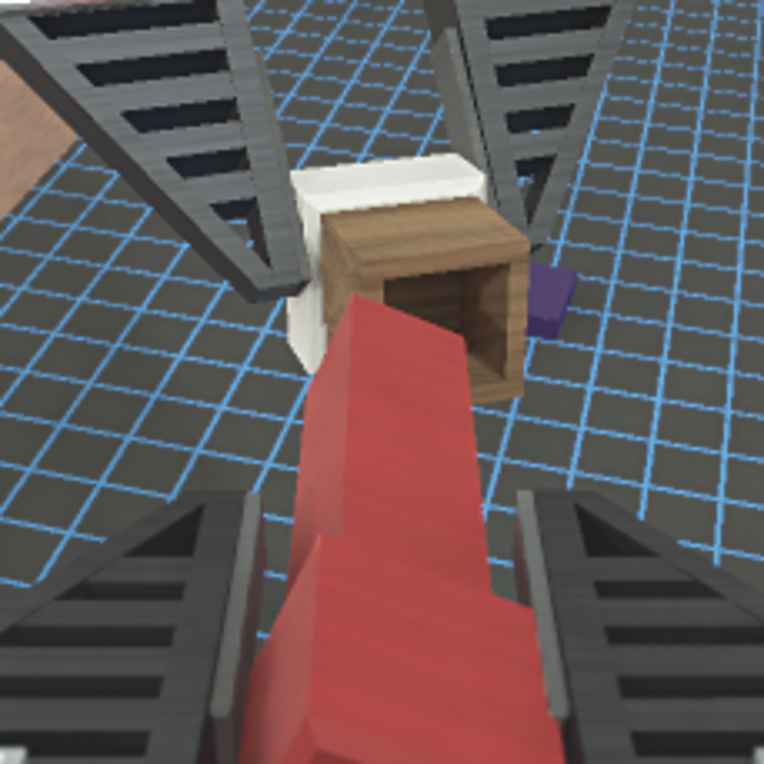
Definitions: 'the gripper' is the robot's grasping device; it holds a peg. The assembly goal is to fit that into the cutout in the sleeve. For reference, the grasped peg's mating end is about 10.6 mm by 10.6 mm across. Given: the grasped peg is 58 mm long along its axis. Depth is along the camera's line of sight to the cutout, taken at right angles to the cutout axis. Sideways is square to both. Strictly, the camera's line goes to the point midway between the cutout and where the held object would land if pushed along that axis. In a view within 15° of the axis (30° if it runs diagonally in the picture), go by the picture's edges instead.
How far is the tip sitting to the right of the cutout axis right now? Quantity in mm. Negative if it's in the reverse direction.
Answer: -6.2
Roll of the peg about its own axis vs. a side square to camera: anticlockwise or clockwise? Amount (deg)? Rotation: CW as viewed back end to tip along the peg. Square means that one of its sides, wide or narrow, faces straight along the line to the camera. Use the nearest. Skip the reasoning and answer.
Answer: 23.7 deg clockwise
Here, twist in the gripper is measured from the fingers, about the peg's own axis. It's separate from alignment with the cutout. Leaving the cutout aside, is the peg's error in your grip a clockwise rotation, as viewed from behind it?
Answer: Yes
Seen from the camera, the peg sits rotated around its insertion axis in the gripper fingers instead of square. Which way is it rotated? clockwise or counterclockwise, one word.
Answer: clockwise
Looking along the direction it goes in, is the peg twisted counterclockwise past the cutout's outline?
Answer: No.
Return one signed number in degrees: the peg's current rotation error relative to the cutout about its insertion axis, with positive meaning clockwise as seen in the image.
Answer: 24.1
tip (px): (384, 364)
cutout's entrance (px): (446, 332)
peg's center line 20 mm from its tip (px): (384, 485)
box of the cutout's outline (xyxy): [383, 262, 509, 400]
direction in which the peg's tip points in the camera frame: [0.00, -0.52, 0.86]
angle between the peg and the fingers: 1.0 deg
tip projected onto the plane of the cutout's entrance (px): (374, 350)
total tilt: 18.3 deg
